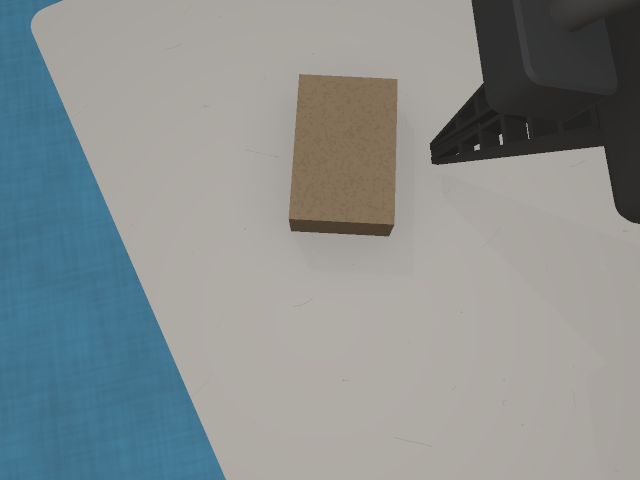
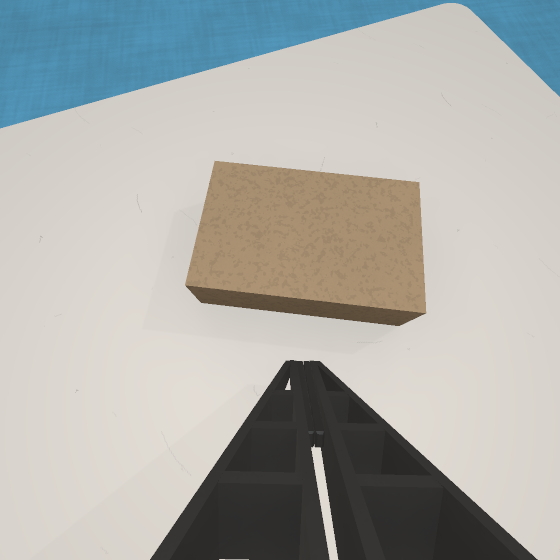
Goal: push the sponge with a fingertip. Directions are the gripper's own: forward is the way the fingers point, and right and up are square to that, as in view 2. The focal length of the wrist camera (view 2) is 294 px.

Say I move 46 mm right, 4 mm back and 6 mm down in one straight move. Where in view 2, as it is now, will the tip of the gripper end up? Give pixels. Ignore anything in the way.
(427, 390)

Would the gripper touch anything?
No
